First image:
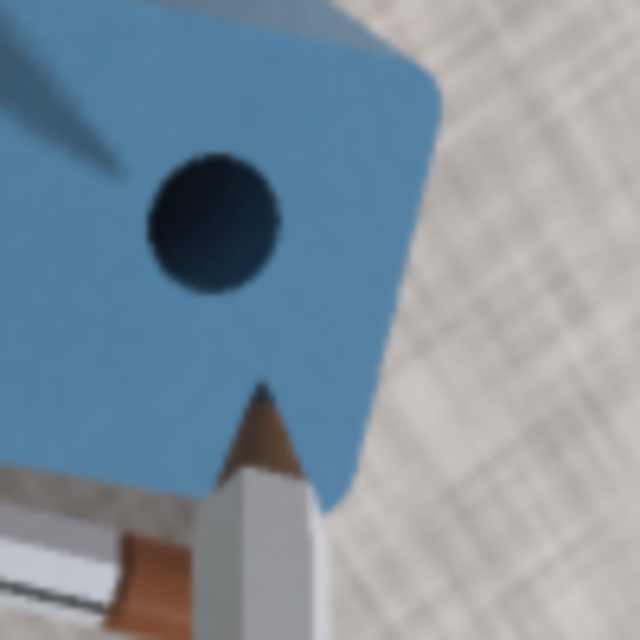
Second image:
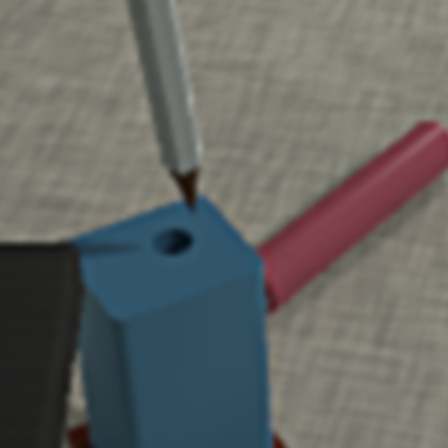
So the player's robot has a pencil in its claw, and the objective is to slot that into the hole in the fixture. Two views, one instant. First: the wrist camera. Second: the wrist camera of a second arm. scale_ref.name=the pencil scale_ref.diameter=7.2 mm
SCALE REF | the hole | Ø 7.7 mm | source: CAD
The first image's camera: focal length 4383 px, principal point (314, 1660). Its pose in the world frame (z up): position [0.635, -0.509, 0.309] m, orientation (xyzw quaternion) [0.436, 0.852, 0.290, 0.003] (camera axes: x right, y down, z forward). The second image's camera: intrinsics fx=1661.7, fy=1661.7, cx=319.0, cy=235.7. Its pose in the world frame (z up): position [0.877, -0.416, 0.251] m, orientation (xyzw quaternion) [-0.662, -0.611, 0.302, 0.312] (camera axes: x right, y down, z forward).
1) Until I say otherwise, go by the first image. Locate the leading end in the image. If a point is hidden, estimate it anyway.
(262, 387)
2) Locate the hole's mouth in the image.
(213, 224)
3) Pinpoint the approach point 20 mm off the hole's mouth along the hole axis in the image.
(301, 310)
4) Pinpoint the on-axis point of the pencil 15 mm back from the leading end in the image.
(261, 518)
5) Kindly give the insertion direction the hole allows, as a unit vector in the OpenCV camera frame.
[-0.25, -0.50, 0.83]
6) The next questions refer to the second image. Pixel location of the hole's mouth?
(172, 242)
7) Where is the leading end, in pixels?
(192, 211)
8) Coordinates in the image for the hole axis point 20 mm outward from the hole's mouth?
(164, 151)
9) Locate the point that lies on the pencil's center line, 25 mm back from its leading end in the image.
(175, 123)
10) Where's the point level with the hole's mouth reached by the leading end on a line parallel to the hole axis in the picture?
(196, 257)
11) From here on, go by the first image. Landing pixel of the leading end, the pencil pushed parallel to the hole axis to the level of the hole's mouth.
(218, 340)
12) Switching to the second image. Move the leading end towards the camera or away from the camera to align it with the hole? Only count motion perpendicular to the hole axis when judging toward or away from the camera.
away
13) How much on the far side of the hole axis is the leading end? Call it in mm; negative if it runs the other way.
-5.0
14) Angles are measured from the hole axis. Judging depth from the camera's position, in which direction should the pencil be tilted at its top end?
Away from the camera's position
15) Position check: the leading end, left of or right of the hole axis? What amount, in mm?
4.0 mm right
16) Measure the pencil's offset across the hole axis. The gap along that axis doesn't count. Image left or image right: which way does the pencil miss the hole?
Image right
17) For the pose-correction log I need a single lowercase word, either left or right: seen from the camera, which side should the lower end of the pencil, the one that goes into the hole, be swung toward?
left
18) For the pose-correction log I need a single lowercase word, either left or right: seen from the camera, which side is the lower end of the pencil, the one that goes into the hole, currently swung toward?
right
